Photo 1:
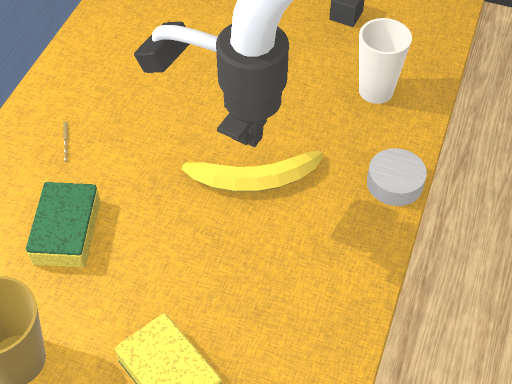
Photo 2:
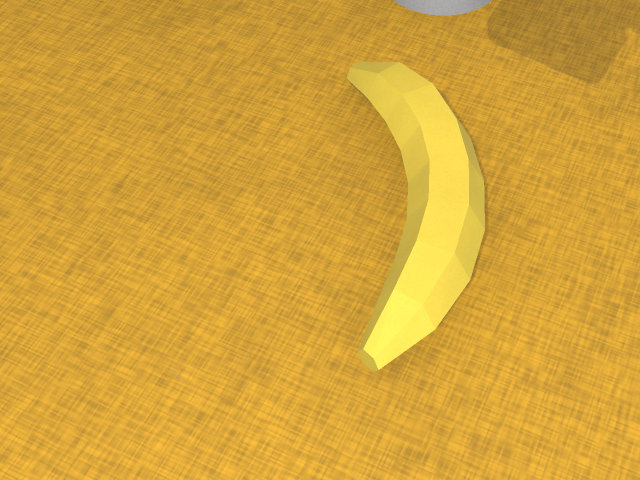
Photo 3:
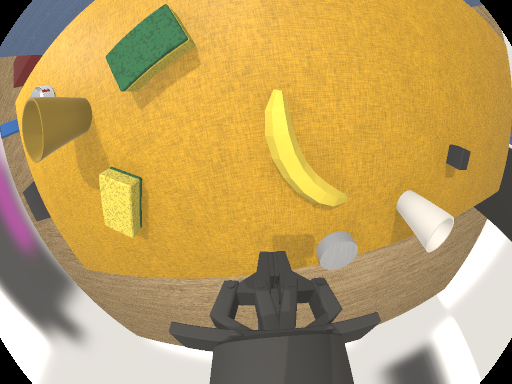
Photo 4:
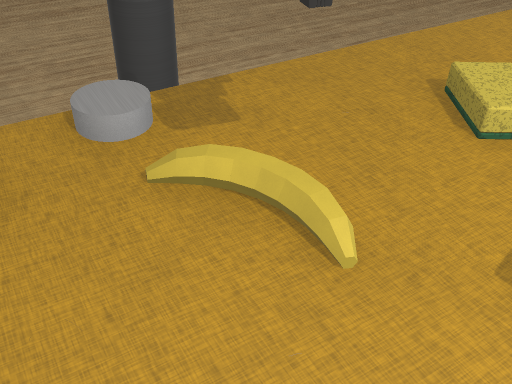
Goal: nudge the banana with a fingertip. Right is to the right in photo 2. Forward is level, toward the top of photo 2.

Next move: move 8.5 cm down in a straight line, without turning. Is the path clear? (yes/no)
yes
